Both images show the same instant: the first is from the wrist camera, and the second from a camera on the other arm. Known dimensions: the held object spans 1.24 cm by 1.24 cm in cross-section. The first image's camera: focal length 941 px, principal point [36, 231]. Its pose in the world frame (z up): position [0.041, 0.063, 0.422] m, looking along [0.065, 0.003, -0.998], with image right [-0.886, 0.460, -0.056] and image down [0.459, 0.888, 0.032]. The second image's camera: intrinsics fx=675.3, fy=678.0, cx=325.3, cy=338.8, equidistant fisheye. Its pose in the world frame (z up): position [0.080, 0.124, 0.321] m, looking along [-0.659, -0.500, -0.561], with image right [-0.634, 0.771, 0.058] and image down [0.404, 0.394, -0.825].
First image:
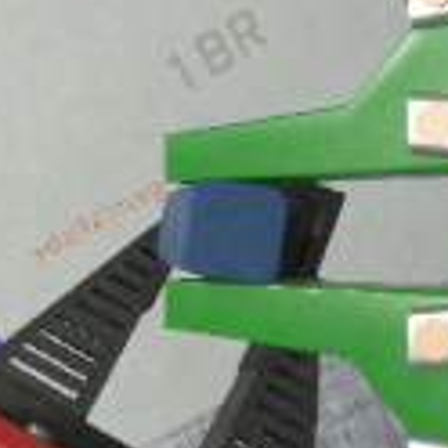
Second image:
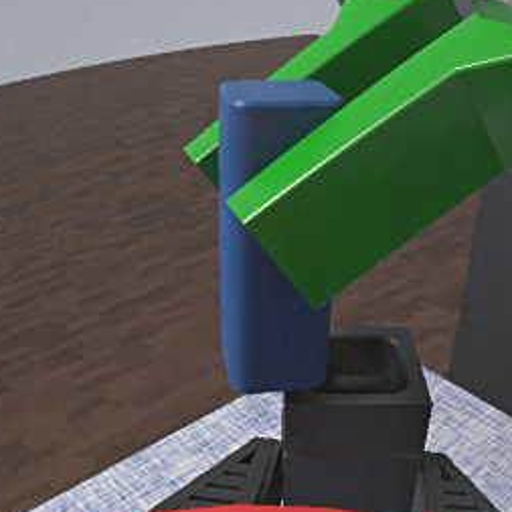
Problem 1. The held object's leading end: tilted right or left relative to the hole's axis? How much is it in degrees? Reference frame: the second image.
0°
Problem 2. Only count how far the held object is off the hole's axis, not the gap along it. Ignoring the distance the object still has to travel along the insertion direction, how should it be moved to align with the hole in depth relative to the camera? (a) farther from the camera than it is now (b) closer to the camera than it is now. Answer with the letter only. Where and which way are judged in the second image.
a
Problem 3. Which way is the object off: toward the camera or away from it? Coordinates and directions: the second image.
Toward the camera, 5.3 mm.
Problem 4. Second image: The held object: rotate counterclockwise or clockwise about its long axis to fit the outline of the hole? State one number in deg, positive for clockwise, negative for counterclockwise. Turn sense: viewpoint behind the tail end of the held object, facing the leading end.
+11
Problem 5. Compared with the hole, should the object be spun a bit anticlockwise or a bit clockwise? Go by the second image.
clockwise
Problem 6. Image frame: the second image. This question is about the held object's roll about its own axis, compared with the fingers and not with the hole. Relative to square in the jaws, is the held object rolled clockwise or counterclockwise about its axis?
Clockwise
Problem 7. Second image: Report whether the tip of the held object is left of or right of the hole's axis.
Left
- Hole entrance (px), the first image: [270, 229]
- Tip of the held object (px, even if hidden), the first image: [198, 230]
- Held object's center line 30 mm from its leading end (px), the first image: [227, 231]
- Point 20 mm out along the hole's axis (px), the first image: [299, 228]
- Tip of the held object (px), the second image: [272, 365]
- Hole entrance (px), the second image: [353, 361]
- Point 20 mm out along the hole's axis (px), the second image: [365, 229]
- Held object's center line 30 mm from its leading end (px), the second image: [278, 142]
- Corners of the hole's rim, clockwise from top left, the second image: [301, 334], [395, 335], [410, 392], [304, 391]
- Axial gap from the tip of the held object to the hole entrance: 2.2 mm
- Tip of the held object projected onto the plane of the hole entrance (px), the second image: [272, 379]
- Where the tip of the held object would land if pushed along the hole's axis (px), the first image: [196, 230]
